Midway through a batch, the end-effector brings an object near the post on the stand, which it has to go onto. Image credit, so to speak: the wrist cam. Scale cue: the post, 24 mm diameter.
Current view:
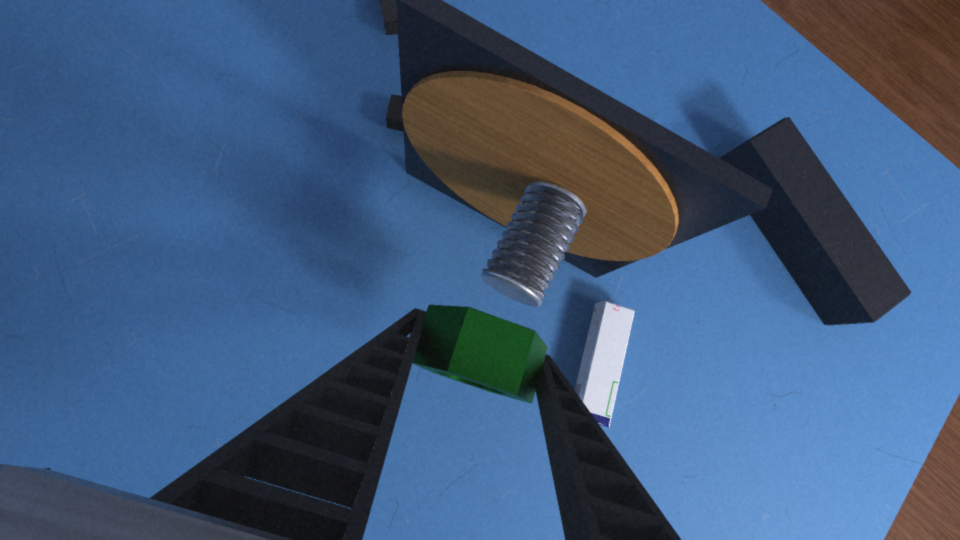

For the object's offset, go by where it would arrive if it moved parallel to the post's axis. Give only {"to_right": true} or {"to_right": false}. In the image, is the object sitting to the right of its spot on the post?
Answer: {"to_right": false}

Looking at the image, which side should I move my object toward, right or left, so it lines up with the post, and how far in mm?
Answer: Right, 0.8 mm

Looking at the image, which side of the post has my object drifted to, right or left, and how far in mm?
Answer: Left, 0.8 mm

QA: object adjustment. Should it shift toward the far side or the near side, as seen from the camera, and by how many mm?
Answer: Near side, 4.3 mm

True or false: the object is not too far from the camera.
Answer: False

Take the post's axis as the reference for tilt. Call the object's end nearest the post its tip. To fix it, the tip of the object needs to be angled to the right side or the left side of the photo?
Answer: It needs to be angled to the right side.

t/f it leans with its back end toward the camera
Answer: true
